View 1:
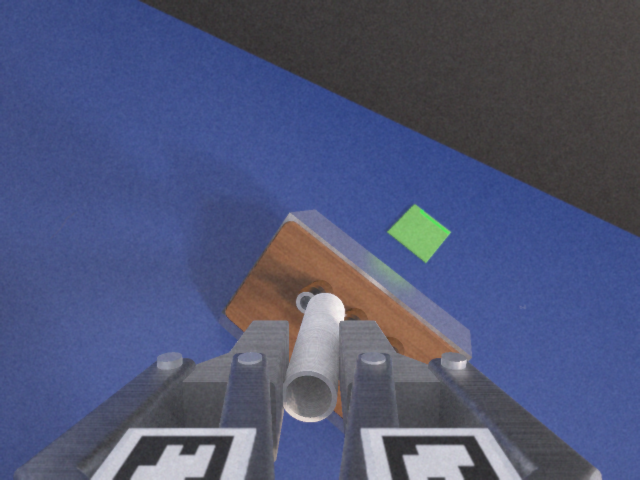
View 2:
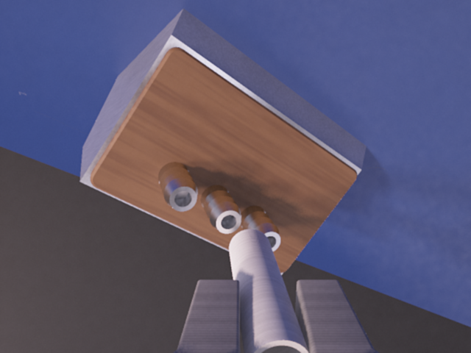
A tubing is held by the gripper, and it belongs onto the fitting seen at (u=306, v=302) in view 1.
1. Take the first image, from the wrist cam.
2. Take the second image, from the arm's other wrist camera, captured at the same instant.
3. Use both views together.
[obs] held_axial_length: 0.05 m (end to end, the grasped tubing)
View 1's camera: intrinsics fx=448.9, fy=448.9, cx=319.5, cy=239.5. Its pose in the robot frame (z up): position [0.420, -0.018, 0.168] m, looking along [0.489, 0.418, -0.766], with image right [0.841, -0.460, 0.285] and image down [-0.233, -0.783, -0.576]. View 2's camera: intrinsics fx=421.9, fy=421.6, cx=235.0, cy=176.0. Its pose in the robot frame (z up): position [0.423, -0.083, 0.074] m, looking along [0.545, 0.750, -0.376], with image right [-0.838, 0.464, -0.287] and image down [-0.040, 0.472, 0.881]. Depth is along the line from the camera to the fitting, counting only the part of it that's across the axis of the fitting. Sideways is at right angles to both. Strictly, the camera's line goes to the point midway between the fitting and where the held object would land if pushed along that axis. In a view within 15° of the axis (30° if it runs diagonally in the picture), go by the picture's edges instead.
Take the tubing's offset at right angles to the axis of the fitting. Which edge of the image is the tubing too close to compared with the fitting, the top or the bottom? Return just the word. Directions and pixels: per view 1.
bottom
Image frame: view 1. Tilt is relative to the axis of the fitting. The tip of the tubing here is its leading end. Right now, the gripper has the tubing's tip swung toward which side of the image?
Left
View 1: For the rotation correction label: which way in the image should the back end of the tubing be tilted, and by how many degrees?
Left, 12°
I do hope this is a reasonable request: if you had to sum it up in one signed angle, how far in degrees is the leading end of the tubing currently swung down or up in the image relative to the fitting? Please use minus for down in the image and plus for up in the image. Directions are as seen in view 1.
+7°
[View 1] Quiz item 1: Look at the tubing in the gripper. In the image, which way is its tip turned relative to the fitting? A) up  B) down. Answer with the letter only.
A
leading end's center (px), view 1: (325, 310)
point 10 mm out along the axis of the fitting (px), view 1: (296, 310)
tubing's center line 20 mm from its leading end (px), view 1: (320, 337)
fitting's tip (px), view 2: (269, 242)
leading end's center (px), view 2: (249, 247)
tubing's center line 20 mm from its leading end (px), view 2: (258, 283)
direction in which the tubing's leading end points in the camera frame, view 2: [-0.08, -0.29, 0.95]
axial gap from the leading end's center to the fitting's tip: 0.28 cm
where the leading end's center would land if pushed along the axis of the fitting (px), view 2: (246, 242)
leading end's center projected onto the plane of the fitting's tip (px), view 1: (327, 308)
